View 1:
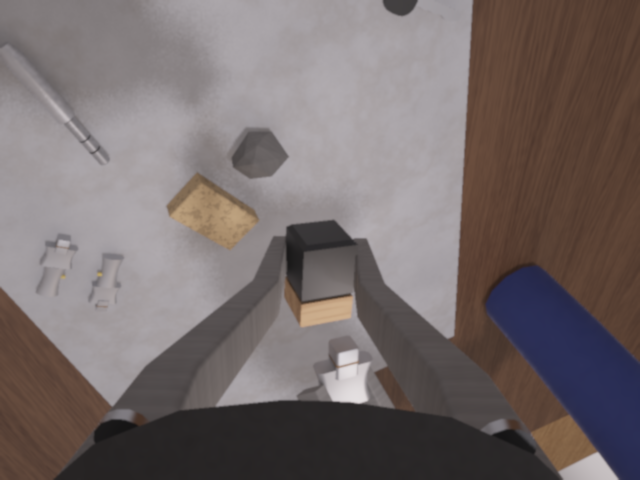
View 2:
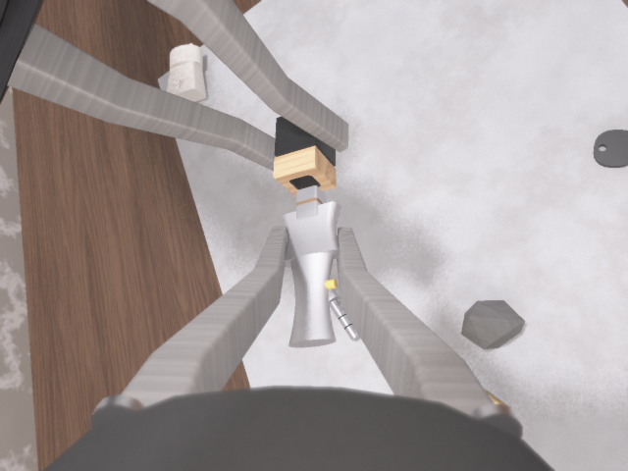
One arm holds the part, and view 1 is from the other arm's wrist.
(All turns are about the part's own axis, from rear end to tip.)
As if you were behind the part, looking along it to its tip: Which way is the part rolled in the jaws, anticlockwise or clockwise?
Anticlockwise

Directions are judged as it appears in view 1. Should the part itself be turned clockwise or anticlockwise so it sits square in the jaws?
Anticlockwise

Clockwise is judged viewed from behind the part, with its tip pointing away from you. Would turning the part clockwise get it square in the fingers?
Yes

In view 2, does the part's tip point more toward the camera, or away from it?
Away

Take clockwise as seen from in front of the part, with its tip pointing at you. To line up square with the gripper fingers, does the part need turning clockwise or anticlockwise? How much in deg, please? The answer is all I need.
28.3° anticlockwise
